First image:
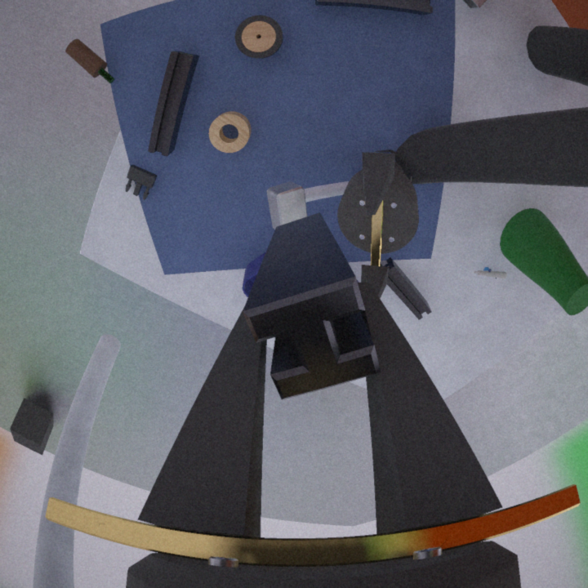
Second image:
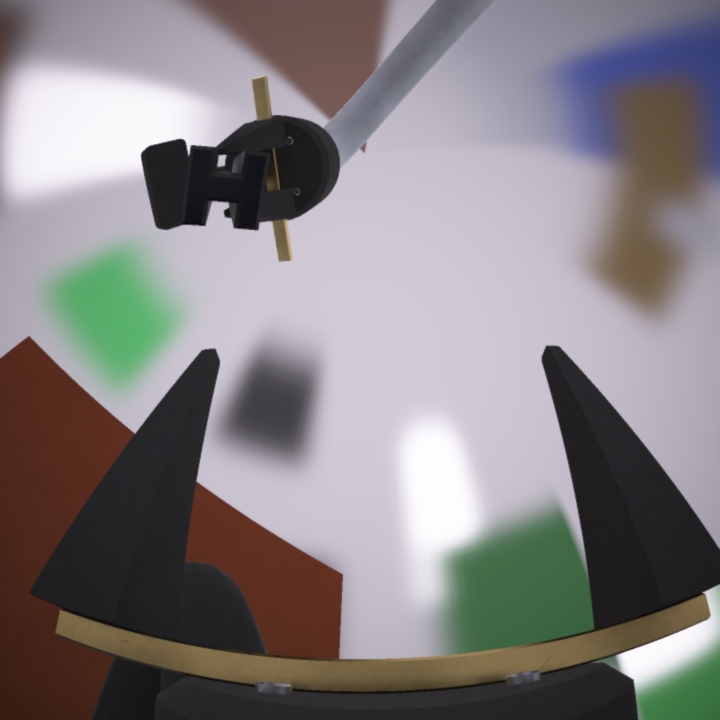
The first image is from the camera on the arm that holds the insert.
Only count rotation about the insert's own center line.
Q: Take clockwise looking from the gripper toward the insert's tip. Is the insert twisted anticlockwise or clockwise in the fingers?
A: Anticlockwise
